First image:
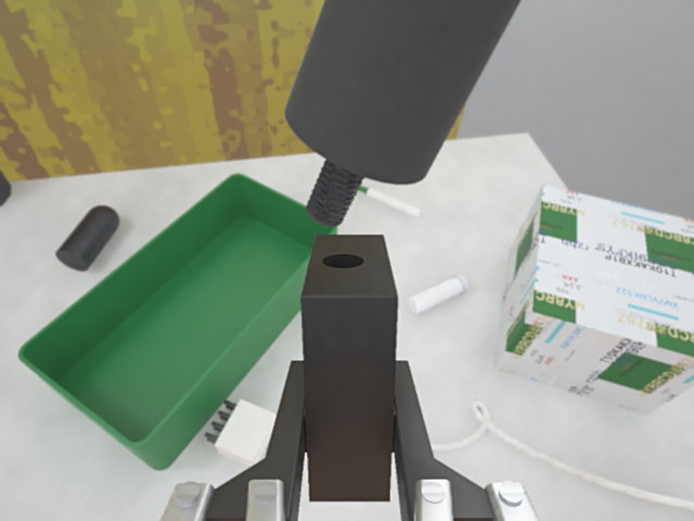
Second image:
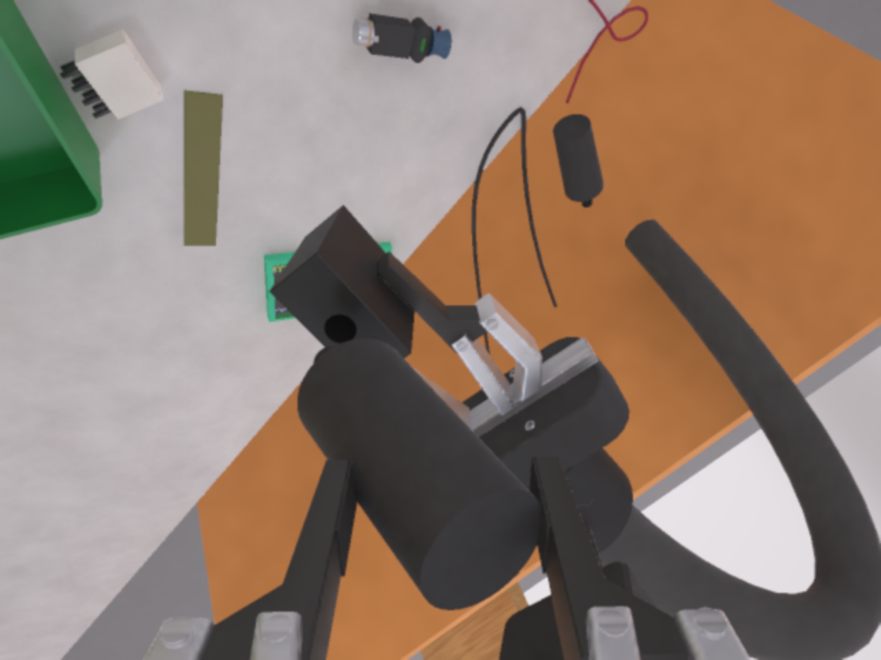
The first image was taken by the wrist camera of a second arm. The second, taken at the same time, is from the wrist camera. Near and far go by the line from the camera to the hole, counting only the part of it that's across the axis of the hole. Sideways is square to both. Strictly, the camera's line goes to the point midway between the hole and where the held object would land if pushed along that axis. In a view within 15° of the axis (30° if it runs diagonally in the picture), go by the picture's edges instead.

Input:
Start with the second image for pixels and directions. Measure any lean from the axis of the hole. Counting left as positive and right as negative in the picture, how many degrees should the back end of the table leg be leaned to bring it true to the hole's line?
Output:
28°
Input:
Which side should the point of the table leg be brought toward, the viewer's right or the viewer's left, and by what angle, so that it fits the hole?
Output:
The viewer's right, 28°
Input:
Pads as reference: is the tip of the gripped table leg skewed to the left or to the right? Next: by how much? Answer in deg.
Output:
Left, 30°
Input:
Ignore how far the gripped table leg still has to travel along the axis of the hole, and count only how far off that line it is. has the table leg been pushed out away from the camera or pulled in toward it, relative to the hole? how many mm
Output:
pushed out away from the camera, 4.9 mm
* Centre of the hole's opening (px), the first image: (343, 260)
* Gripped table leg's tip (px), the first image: (324, 214)
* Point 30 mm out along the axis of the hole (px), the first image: (342, 140)
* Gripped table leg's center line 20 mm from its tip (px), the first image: (356, 143)
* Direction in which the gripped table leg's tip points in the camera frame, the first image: [-0.38, 0.70, 0.60]
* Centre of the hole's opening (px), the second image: (340, 329)
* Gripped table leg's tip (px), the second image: (328, 359)
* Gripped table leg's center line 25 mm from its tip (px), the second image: (359, 398)
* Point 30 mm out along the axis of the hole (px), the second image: (324, 376)
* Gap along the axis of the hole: 12.7 mm
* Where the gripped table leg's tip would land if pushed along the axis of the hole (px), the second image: (334, 341)
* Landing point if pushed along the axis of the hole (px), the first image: (325, 263)
